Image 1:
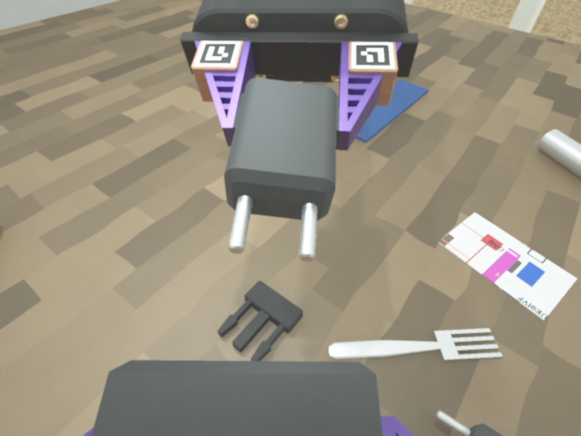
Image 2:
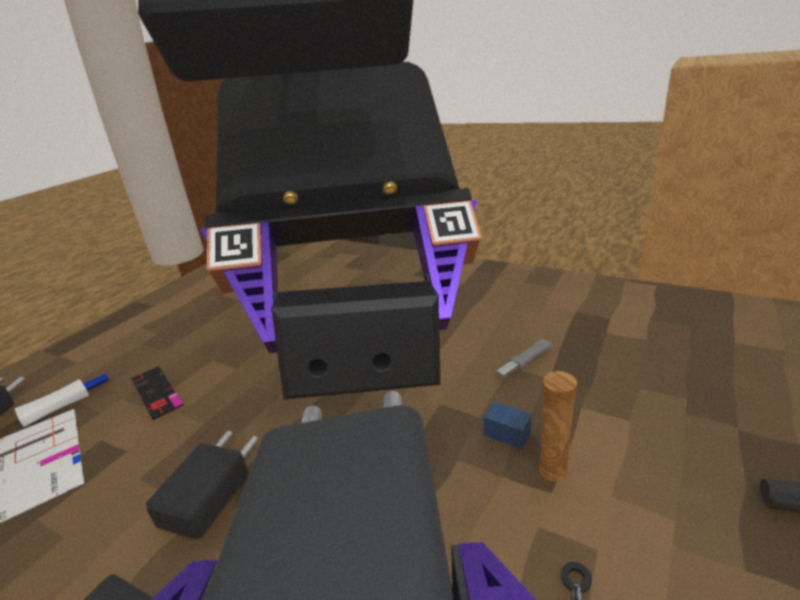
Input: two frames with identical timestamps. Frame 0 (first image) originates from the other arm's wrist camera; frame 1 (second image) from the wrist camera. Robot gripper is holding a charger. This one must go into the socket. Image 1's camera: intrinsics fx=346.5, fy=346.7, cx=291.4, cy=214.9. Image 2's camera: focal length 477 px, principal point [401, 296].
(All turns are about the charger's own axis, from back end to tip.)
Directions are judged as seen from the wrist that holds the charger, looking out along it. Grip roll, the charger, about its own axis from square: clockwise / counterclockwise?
Counterclockwise

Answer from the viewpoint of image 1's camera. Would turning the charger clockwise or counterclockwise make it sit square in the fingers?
Counterclockwise

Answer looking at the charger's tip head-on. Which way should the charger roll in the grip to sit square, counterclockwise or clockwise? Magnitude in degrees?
Counterclockwise, 8 degrees

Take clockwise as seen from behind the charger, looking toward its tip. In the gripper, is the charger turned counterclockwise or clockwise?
Counterclockwise
